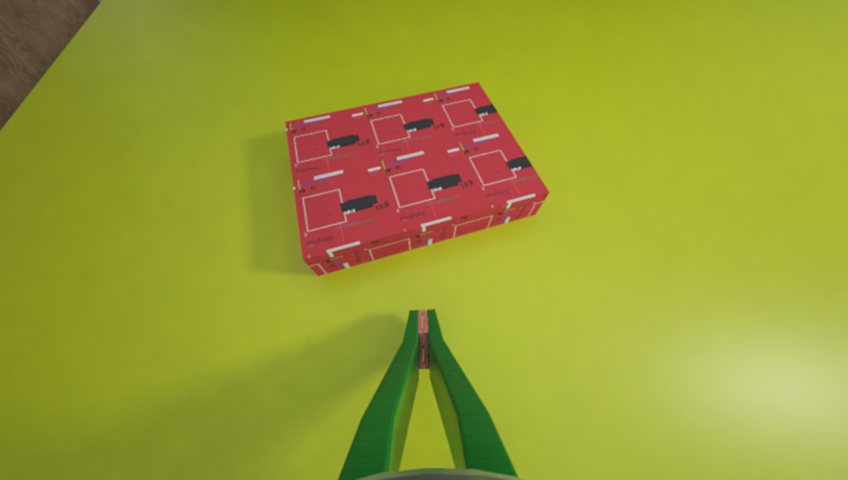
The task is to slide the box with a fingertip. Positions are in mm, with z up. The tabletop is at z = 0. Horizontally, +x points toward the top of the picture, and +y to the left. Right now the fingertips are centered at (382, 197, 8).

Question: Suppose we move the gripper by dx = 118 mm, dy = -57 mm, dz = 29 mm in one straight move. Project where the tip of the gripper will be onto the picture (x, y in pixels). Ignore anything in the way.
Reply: (515, 119)

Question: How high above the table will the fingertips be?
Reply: 37 mm

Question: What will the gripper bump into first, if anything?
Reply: The box

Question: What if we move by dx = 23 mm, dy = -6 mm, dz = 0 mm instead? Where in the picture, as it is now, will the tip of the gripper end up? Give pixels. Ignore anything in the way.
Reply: (433, 282)

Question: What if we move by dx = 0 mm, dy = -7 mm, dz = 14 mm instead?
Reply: (437, 320)

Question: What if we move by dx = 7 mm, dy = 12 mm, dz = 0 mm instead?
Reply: (400, 312)

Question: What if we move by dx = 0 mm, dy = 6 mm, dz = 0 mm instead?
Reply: (411, 326)
